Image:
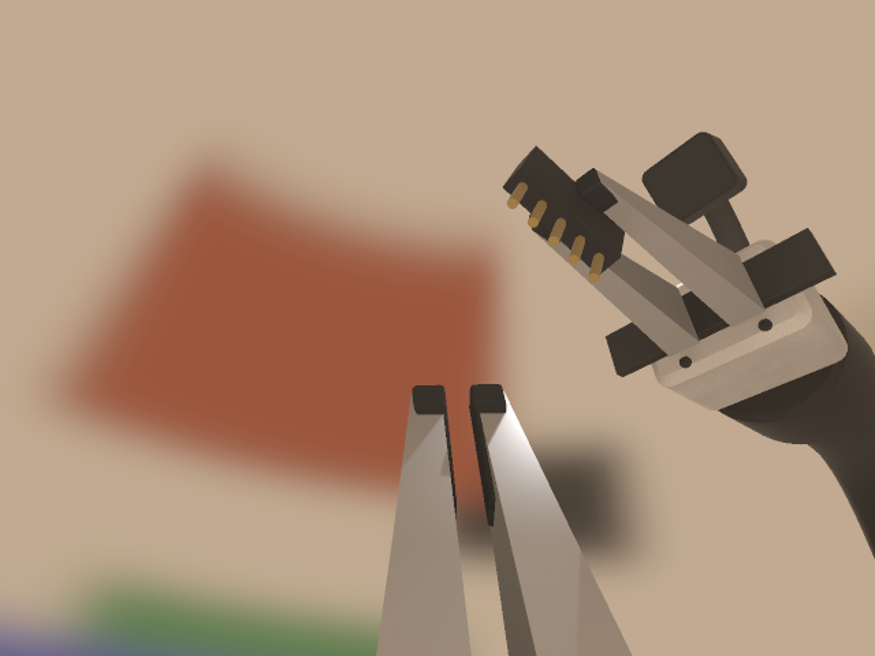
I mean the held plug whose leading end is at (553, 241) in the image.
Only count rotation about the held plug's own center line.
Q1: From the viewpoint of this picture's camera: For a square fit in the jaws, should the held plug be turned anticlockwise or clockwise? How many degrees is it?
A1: clockwise, 8.3°
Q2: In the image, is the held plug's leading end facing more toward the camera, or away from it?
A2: toward
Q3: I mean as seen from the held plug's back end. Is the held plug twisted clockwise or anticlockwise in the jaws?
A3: clockwise
